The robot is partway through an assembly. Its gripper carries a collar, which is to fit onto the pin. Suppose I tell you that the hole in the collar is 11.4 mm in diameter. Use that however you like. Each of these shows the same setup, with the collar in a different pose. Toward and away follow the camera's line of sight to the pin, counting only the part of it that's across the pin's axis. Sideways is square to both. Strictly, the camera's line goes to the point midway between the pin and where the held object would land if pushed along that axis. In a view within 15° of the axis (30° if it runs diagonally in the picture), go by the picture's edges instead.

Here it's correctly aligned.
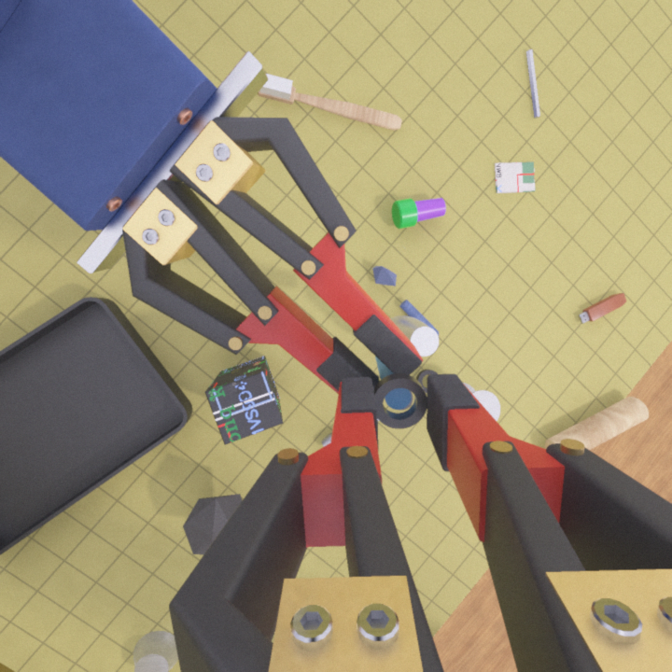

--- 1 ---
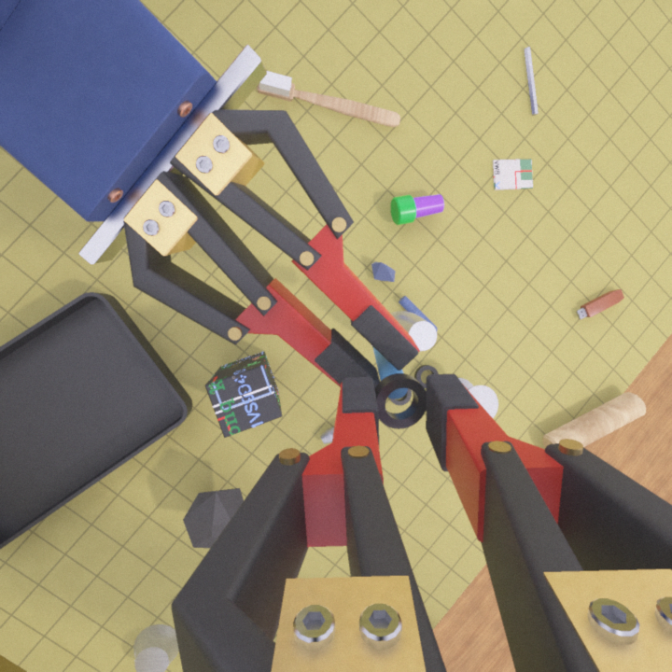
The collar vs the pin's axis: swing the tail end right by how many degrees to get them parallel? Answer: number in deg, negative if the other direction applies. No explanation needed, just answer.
-10
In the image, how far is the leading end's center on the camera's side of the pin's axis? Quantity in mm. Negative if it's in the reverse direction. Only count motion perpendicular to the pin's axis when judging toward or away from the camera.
-2.7

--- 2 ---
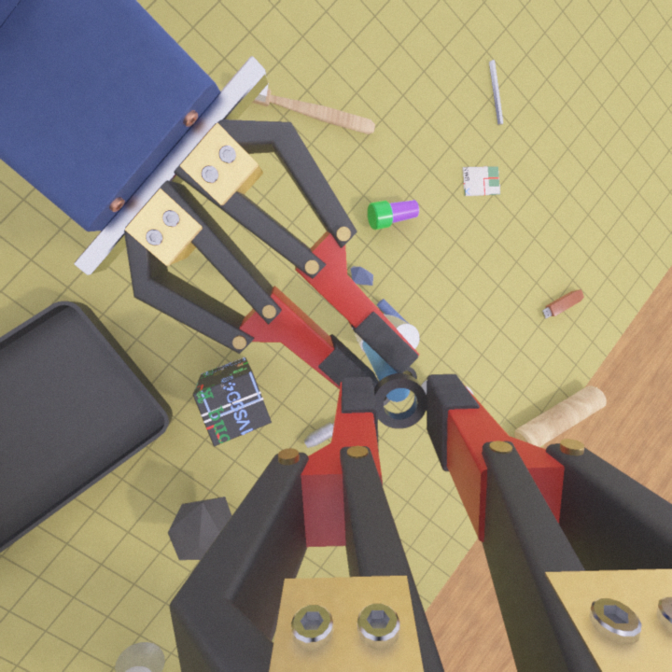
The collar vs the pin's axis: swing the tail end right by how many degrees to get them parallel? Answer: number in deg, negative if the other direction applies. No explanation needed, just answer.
3
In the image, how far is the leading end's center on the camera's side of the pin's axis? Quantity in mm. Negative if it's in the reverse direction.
0.9
